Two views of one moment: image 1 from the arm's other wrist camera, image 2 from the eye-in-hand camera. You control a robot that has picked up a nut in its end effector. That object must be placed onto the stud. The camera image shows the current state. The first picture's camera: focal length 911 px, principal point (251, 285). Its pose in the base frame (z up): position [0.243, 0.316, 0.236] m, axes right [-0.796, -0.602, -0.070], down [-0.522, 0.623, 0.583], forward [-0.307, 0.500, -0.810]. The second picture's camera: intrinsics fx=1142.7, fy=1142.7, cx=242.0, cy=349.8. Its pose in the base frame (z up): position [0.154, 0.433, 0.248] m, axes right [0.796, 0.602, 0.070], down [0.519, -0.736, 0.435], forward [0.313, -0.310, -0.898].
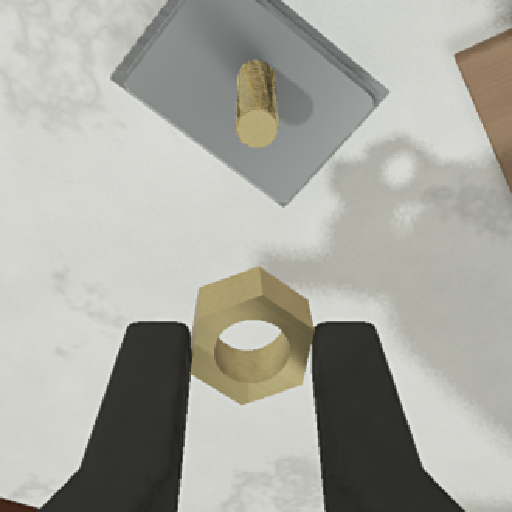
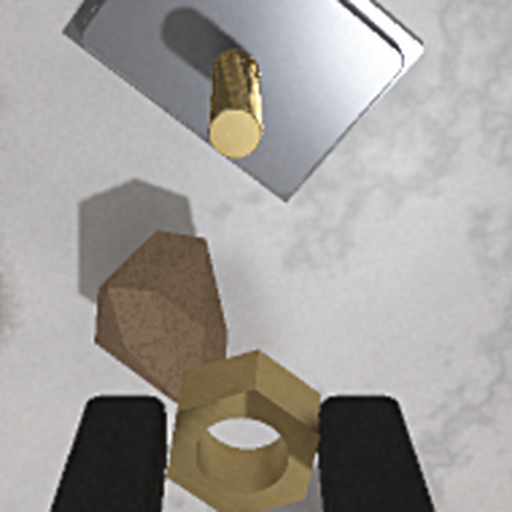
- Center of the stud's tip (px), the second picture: (235, 134)

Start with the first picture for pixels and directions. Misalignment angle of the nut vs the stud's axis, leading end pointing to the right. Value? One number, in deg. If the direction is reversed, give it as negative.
-3

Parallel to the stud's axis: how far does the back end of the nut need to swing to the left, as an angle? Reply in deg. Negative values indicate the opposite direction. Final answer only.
3
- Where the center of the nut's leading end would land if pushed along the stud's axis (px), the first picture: (249, 115)
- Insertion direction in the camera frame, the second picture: [0.00, -0.51, 0.86]
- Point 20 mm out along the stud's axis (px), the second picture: (234, 176)
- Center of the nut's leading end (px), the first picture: (248, 320)
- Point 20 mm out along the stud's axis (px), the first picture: (257, 163)
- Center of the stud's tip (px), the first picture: (257, 128)
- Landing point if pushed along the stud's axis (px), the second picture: (244, 151)
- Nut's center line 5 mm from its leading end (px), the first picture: (250, 338)
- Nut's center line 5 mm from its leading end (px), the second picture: (243, 438)
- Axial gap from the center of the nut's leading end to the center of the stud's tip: 85.3 mm

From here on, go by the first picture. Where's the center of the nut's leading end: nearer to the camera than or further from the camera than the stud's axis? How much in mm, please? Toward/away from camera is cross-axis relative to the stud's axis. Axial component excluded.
Nearer, 3.3 mm

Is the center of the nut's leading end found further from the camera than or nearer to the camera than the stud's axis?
Nearer
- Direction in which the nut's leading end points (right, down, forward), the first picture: [-0.06, -0.49, 0.87]

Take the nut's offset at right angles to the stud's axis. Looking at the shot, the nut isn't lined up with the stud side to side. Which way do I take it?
Right

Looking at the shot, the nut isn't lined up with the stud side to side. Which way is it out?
Left
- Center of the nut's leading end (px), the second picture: (245, 412)
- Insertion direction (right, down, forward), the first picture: [0.00, -0.51, 0.86]

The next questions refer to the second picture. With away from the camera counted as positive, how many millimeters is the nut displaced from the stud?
3.2 mm

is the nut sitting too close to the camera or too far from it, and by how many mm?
too far from the camera, 3.2 mm
